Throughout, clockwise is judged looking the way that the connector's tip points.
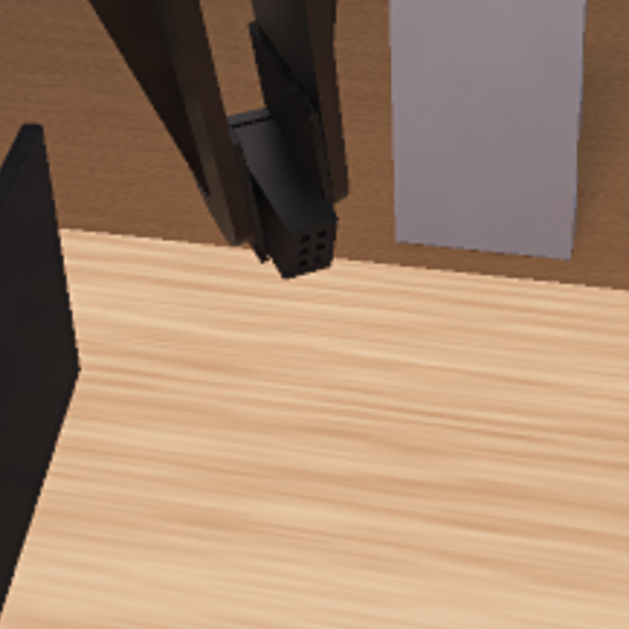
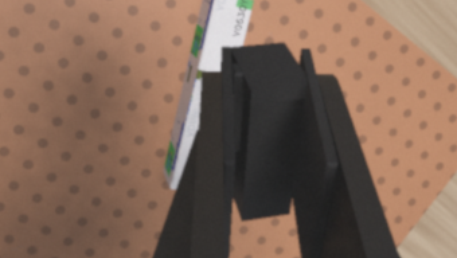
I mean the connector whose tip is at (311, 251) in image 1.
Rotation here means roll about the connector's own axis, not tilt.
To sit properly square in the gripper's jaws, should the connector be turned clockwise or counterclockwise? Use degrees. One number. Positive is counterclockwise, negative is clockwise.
-13
